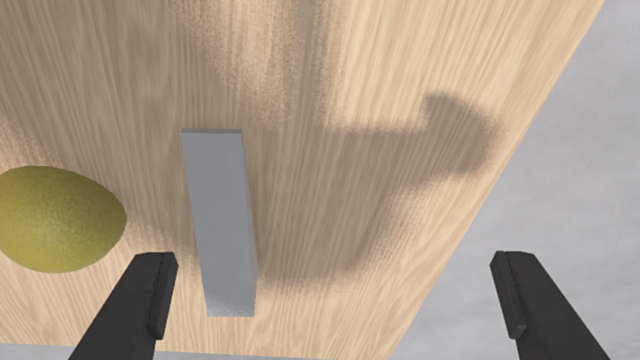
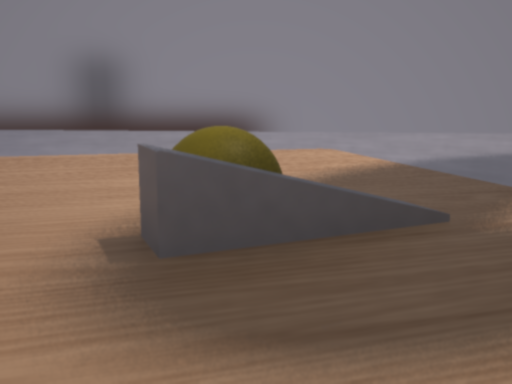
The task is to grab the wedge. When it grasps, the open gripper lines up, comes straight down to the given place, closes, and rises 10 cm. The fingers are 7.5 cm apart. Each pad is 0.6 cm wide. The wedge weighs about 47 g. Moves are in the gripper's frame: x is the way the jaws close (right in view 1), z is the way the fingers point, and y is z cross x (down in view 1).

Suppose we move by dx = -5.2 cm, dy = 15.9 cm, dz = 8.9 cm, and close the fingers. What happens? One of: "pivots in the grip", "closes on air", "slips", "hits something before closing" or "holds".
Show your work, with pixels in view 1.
Open fingertips: [172, 279] and [299, 278]
Their height above the table: 0.8 cm
Way in: clear.
The fingers overlap it by 2.3 cm from their tips.
Width at the pads: 2.5 cm
Once gripped, the pads press on it head-on.
Weight: about 47 g
Center of mass: [227, 244], 4.0 cm horizontally from the middle of where it's gripped
The pads can hold that.
Answer: holds

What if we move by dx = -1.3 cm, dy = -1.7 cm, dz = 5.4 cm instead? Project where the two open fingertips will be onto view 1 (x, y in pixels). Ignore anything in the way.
[153, 63] and [417, 64]

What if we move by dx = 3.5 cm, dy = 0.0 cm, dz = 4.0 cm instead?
[322, 141] and [578, 141]

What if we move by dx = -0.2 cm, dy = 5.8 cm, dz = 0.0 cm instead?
[206, 357] and [437, 356]

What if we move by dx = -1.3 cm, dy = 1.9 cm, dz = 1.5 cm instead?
[154, 251] and [416, 250]

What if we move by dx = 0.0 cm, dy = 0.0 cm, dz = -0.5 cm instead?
[172, 275] and [496, 274]

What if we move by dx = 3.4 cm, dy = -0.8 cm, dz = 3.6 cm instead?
[319, 130] and [591, 130]
